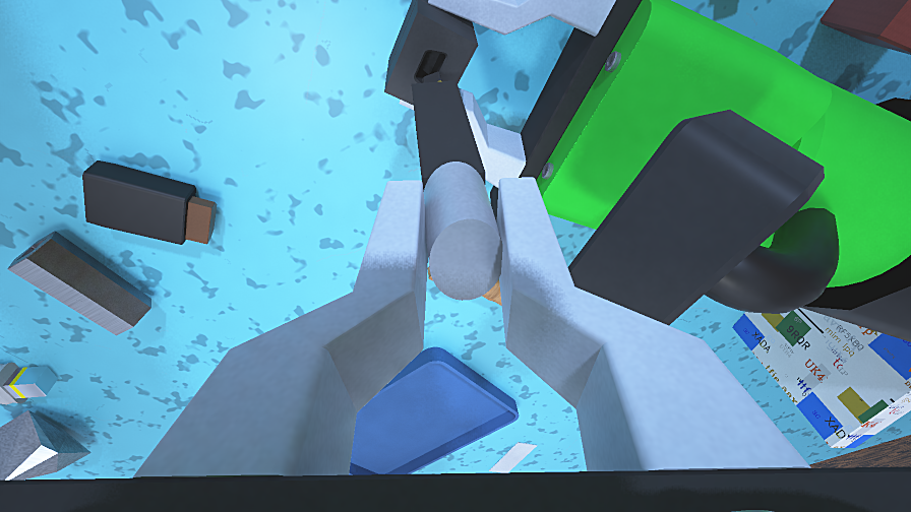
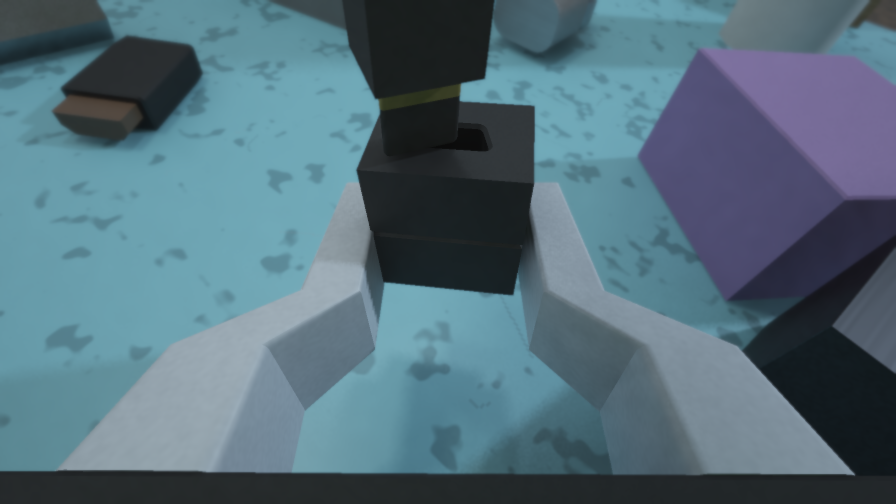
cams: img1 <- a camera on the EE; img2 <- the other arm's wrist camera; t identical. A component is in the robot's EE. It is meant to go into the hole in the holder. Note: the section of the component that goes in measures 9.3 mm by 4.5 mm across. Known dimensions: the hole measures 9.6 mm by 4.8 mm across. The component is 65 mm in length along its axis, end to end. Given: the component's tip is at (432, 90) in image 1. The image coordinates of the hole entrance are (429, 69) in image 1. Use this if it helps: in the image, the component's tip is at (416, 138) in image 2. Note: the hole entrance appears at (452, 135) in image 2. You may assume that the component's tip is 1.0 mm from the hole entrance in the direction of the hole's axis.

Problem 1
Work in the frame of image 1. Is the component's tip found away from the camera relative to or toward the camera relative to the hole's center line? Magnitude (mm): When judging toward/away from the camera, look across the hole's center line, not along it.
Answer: Away, 4.8 mm
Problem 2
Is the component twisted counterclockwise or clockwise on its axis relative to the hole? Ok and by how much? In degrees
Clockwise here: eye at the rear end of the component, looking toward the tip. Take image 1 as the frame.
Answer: Counterclockwise, 29 degrees
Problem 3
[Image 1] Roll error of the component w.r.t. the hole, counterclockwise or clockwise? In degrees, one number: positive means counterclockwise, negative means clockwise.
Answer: 29
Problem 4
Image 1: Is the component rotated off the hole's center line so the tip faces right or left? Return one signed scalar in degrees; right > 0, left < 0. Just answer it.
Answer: -4
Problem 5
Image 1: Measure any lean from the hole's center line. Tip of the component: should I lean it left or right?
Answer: Right.
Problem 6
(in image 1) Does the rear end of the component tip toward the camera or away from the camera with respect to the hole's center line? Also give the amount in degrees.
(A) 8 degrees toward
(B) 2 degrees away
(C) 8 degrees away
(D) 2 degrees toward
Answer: D
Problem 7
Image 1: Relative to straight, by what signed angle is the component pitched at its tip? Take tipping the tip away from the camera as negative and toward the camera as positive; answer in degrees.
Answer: -2°
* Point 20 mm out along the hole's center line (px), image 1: (430, 106)
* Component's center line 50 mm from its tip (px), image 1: (455, 204)
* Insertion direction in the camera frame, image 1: [-0.06, -0.71, 0.70]
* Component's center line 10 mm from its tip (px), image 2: (414, 60)
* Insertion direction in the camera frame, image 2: [0.02, 0.63, 0.77]
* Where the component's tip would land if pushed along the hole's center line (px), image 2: (417, 145)
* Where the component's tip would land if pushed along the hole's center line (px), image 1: (432, 88)
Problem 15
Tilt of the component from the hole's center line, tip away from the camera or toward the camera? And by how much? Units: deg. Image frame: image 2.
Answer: Away, 3 degrees
